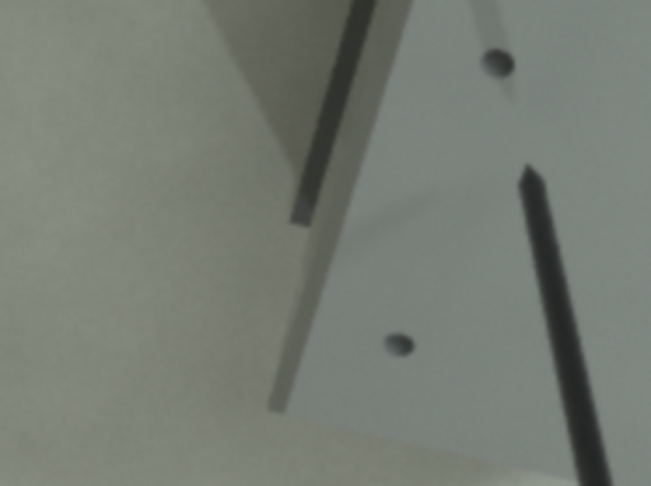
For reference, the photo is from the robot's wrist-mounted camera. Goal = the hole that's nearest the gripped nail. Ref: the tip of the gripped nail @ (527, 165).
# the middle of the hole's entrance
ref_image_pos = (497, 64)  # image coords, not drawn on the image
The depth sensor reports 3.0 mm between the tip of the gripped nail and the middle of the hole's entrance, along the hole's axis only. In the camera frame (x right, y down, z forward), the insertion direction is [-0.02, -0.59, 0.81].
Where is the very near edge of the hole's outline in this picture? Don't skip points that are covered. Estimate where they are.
(498, 49)

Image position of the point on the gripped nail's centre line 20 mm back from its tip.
(560, 321)

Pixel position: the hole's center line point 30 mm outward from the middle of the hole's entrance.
(460, 354)

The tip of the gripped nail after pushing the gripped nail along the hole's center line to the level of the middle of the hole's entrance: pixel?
(529, 140)

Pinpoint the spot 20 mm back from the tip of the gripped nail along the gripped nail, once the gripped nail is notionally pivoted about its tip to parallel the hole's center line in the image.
(508, 357)

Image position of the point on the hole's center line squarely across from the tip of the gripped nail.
(494, 88)

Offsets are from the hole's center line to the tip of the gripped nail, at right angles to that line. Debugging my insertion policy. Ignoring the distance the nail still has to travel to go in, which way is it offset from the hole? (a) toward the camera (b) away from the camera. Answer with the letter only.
b

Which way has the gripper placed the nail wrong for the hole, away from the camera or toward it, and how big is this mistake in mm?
Away from the camera, 6.5 mm.

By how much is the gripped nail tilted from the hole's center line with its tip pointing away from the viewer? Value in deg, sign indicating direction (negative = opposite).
9

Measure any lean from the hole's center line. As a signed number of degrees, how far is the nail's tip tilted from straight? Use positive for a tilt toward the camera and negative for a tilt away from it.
-9°

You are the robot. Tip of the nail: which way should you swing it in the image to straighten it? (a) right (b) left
a

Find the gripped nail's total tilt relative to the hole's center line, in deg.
12

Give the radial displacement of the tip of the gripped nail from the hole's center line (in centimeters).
0.71
